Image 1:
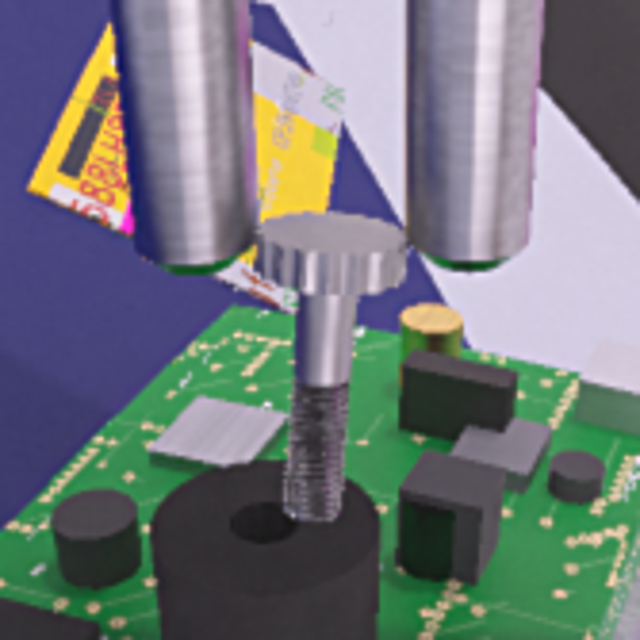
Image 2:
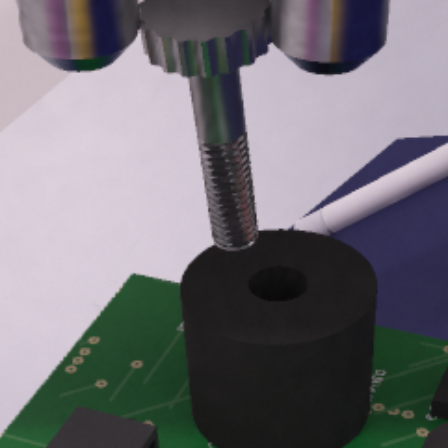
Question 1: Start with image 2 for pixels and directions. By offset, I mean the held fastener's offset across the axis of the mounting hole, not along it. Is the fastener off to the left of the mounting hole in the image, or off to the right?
It's off to the left.
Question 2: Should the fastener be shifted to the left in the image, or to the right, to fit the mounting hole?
It should be shifted to the right.
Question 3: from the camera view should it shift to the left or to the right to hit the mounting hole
to the right
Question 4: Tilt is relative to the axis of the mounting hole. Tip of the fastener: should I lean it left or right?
Left.
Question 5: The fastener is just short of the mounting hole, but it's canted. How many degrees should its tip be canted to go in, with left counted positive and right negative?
+4°
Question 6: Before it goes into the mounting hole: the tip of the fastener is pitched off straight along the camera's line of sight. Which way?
Away from the lens
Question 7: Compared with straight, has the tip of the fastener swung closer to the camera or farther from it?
farther
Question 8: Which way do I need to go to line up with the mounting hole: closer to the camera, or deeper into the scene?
Closer to the camera.
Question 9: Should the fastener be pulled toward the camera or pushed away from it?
pulled
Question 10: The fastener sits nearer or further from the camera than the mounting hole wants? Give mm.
Further, 3 mm.
